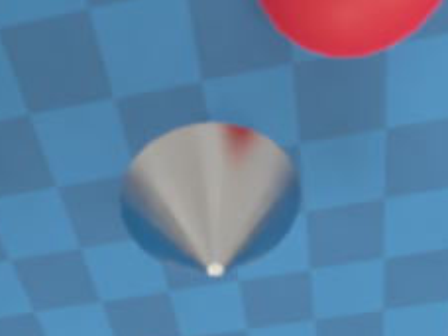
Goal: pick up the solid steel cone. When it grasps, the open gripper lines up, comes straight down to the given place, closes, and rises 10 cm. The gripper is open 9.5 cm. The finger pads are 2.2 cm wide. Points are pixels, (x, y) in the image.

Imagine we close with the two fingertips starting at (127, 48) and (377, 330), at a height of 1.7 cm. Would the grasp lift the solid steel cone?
No
